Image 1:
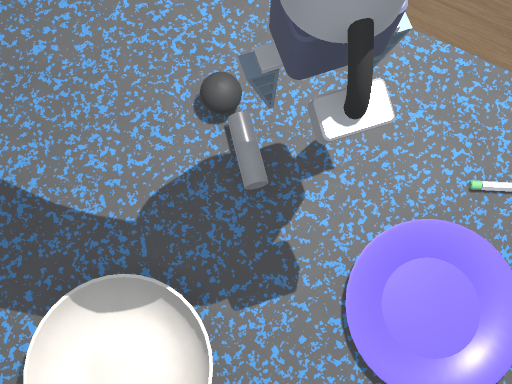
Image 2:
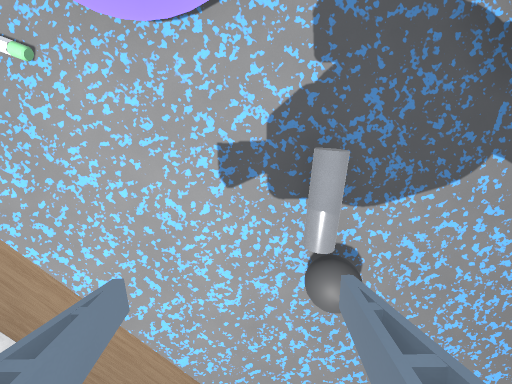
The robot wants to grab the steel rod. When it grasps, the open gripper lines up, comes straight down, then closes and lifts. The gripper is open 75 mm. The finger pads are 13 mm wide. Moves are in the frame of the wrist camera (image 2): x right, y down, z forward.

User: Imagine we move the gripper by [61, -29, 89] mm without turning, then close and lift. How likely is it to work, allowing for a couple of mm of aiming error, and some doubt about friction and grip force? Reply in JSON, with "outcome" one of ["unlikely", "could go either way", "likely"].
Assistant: {"outcome": "unlikely"}

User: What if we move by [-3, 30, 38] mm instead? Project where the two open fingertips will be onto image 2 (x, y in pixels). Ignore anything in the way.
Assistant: [160, 322] and [309, 320]

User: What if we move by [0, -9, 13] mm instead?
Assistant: [143, 260] and [329, 257]

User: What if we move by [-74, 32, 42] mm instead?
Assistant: [27, 323] and [170, 321]

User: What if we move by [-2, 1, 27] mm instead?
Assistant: [153, 272] and [316, 269]
